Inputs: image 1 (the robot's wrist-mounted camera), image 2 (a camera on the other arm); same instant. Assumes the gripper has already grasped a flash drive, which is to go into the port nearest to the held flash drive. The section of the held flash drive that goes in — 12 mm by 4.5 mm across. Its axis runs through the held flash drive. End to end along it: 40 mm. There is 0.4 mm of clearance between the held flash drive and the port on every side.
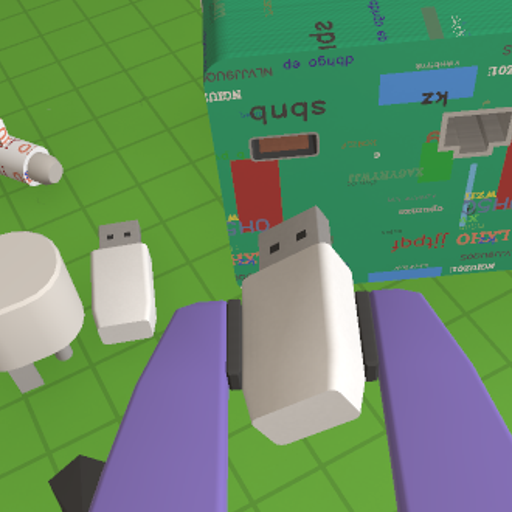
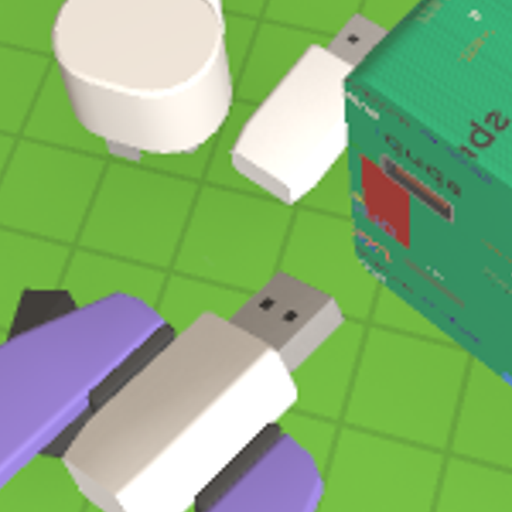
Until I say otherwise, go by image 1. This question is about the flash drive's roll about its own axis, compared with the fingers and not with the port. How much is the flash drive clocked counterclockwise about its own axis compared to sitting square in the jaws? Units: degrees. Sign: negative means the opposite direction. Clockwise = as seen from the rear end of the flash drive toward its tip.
+29
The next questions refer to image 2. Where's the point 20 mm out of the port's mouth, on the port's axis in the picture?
(327, 285)
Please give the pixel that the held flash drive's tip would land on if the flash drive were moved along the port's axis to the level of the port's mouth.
(416, 181)
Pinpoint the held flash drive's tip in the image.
(312, 294)
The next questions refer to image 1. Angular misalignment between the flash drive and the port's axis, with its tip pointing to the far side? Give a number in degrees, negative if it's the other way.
+5
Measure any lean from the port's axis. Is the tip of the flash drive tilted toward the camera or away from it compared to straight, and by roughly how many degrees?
Away from the camera, 5°
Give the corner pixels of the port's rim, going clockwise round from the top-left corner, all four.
(250, 139), (316, 133), (317, 154), (253, 160)
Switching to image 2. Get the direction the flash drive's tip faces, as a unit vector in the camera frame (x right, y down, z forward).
[0.70, -0.55, 0.45]
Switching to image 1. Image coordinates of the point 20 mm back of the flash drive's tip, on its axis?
(298, 312)
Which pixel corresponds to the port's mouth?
(284, 146)
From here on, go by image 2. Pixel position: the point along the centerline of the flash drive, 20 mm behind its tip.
(211, 391)
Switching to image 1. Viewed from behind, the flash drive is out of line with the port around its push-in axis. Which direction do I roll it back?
Clockwise
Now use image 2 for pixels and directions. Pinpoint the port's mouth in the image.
(416, 188)
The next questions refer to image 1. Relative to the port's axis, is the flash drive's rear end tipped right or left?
Left
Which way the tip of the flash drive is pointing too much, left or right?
It points too much to the right.
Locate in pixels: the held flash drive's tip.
(293, 227)
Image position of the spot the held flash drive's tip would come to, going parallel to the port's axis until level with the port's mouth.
(283, 138)
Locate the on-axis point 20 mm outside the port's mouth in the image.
(292, 222)
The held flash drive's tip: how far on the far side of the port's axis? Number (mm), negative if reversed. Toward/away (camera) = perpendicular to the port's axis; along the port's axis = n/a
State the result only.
-2.1
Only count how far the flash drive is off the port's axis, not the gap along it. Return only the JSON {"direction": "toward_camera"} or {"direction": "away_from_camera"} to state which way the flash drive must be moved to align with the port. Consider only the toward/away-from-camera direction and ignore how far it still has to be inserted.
{"direction": "away_from_camera"}
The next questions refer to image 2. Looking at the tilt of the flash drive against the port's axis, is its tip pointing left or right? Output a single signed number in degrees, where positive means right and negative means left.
+3
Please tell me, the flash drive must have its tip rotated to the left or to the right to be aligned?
To the left.
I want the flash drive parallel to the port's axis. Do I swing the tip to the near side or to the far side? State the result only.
Near side
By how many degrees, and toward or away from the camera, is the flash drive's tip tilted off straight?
4 degrees, away from the camera.
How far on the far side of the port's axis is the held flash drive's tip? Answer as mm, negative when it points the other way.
-2.0
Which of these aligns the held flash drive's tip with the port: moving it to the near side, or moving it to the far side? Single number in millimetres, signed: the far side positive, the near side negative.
+2.0
